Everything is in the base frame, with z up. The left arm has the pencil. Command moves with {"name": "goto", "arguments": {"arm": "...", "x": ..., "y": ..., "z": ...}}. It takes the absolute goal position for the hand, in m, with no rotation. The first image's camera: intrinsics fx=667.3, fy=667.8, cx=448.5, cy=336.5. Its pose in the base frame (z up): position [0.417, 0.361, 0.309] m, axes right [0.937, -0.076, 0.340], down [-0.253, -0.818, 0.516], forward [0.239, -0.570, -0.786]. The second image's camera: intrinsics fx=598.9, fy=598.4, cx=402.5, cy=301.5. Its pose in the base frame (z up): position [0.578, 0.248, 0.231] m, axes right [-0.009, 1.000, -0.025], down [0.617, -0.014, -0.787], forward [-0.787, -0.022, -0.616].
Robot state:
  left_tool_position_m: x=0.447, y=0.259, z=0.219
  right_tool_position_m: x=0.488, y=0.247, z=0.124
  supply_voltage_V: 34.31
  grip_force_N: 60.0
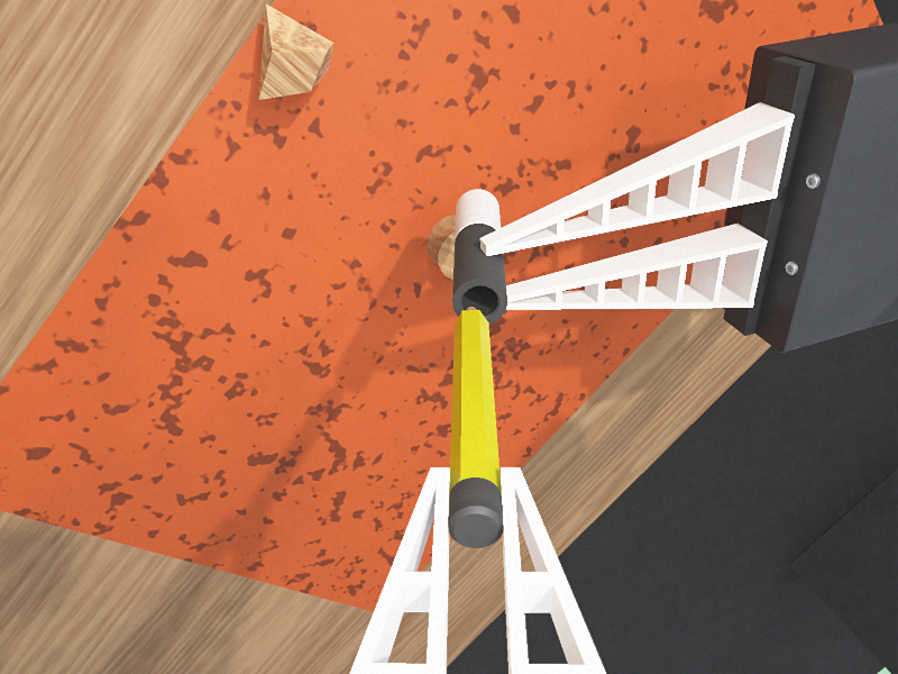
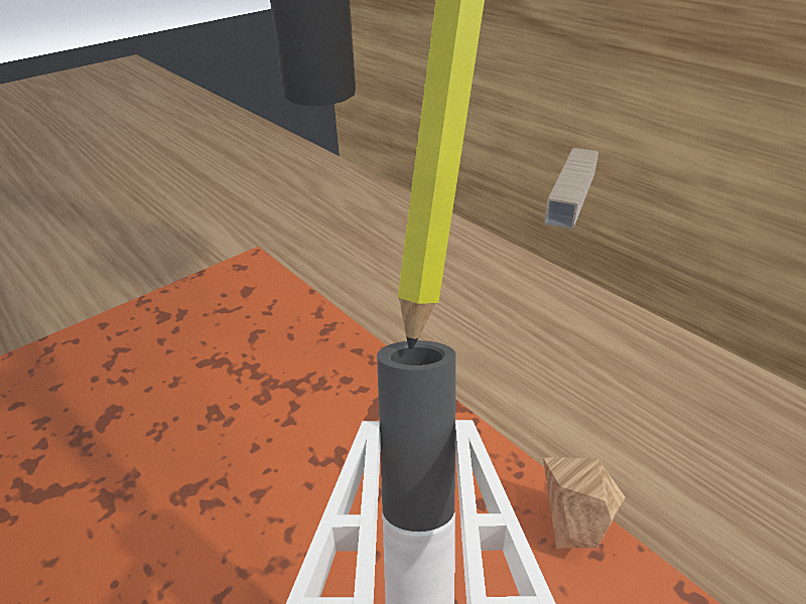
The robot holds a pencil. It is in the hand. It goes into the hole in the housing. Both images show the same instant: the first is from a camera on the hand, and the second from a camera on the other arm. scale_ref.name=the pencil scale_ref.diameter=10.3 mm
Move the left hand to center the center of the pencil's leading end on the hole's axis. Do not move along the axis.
{"name": "goto", "arguments": {"arm": "left", "x": 0.450, "y": 0.260, "z": 0.220}}

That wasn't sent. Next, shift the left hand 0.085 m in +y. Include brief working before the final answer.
Now at x=0.447, y=0.259, z=0.219
Move by x=0.000, y=0.085, z=0.000
x: 0.447 + 0.000 = 0.447
y: 0.259 + 0.085 = 0.344
z: 0.219 + 0.000 = 0.219
Answer: {"name": "goto", "arguments": {"arm": "left", "x": 0.447, "y": 0.344, "z": 0.219}}
